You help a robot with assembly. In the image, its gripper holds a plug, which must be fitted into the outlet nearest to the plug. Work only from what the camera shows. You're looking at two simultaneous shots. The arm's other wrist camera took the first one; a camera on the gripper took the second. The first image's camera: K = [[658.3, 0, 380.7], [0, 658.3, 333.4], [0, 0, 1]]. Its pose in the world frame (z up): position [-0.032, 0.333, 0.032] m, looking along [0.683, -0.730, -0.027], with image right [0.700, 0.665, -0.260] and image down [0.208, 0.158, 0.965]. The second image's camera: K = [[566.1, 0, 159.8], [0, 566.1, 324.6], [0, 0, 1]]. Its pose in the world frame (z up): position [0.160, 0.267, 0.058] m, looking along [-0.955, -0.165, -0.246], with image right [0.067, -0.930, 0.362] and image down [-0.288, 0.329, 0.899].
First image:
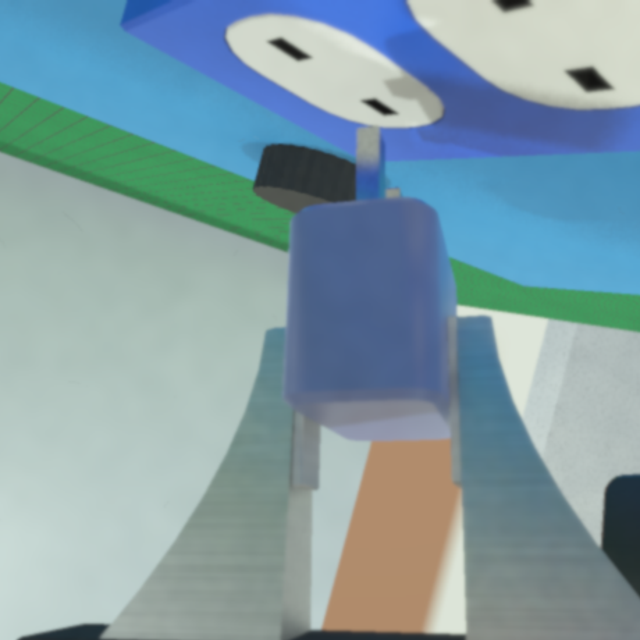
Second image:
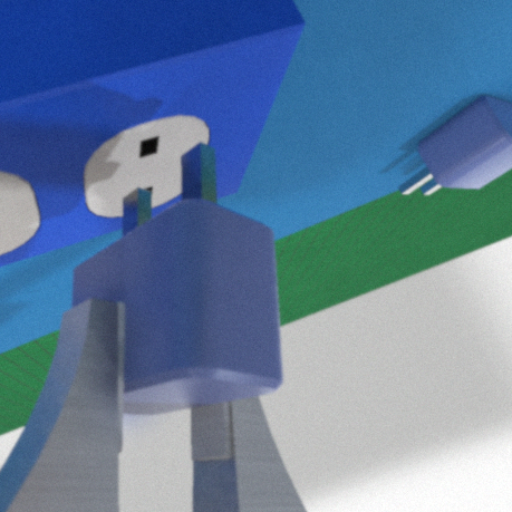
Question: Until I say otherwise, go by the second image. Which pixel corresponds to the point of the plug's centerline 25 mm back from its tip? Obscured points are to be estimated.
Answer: [165, 277]
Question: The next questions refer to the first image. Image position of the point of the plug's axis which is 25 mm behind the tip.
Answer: [383, 285]
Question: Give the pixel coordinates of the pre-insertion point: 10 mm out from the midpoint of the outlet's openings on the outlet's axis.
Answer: [323, 133]
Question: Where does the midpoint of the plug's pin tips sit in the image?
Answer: [383, 167]
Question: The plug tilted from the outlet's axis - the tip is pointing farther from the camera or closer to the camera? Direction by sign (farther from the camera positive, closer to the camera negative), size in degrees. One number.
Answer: +17
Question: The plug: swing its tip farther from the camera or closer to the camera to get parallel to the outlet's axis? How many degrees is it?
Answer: 17 deg closer
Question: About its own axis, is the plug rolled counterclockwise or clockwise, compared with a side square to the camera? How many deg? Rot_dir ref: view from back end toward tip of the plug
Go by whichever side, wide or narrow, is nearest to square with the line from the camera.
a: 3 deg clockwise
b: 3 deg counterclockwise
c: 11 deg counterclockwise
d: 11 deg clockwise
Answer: c
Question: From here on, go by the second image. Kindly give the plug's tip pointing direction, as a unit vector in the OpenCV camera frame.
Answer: [0.00, -0.96, 0.29]
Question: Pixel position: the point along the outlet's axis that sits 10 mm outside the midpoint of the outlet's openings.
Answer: [160, 206]
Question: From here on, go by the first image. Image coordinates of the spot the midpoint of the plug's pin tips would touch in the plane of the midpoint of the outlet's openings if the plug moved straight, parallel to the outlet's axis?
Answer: [396, 117]
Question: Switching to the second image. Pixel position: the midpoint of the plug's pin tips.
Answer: [165, 173]
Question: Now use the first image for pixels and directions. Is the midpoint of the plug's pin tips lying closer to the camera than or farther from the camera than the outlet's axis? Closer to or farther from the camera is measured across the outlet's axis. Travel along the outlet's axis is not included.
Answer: Farther
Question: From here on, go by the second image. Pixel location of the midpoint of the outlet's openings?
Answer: [146, 172]
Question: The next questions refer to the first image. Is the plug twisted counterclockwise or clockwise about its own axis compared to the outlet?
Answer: Clockwise
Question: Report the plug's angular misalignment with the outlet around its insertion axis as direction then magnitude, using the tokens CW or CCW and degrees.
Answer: CW 33
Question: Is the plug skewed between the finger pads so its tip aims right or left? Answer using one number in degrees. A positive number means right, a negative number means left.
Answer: 0
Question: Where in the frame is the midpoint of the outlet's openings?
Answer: [337, 80]
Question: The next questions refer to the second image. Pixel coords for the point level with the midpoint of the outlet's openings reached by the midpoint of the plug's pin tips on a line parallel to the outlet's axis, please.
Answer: [149, 135]
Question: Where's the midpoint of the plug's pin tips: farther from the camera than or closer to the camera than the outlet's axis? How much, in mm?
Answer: 15 mm closer
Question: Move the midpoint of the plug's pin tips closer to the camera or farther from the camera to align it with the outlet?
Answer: Farther
